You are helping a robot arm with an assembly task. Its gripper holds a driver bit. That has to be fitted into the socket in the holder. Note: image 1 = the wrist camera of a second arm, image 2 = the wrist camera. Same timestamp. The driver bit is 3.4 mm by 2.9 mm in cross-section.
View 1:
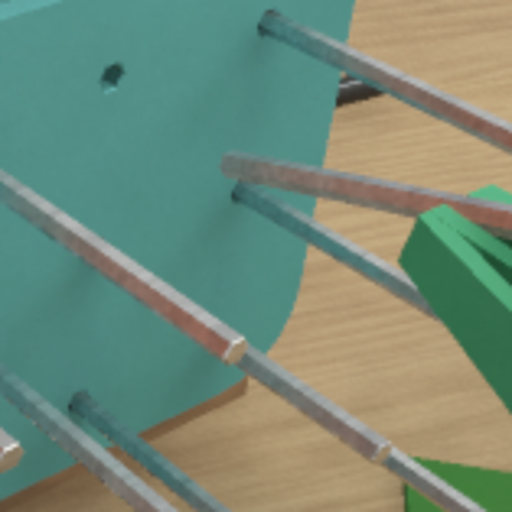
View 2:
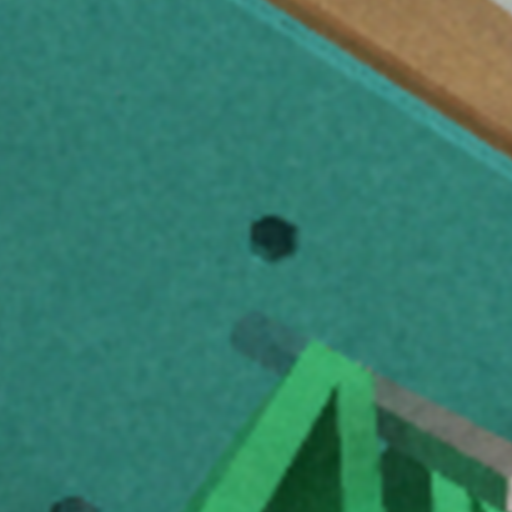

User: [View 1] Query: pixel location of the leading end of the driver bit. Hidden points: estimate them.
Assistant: (228, 163)

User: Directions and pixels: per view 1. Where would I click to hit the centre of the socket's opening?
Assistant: (112, 77)

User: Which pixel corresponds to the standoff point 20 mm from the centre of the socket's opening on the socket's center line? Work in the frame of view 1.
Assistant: (224, 142)

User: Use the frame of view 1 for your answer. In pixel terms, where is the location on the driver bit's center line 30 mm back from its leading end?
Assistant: (448, 209)

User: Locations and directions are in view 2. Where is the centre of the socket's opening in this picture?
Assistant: (271, 240)

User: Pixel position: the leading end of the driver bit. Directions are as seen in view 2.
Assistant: (252, 334)

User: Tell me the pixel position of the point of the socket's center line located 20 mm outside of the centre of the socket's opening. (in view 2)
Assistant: (290, 341)

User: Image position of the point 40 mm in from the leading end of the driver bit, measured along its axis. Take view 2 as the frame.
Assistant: (437, 438)

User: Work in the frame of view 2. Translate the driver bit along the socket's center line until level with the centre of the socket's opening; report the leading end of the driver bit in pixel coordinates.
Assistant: (234, 213)

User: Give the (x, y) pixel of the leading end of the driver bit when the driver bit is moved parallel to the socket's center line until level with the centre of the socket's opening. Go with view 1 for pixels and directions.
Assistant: (91, 83)

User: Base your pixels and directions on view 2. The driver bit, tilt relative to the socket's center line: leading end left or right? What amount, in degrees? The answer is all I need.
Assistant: left, 12 degrees

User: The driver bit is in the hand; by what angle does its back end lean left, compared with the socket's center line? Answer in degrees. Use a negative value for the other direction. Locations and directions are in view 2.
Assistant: -12

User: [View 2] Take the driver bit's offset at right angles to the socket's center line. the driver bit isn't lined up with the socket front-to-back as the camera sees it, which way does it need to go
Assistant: back, away from the camera

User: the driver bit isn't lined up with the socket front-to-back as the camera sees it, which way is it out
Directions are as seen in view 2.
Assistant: forward, toward the camera

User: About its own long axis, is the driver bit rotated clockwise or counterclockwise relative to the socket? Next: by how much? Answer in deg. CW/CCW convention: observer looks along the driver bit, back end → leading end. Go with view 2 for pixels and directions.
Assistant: Hard to tell from this view: somewhere between 11 degrees clockwise and 17 degrees counterclockwise. A closer look or another angle would help.

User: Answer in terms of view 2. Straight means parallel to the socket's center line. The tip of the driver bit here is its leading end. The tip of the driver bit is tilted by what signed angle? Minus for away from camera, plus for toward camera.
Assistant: -13°

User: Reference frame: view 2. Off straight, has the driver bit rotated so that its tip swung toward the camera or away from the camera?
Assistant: Away from the camera

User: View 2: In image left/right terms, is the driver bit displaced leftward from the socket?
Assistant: Yes

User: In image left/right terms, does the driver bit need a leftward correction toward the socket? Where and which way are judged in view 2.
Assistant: No

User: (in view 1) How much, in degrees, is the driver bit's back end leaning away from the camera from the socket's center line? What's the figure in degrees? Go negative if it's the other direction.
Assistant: -11

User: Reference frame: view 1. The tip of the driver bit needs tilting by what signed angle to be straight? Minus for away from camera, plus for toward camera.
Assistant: +11°
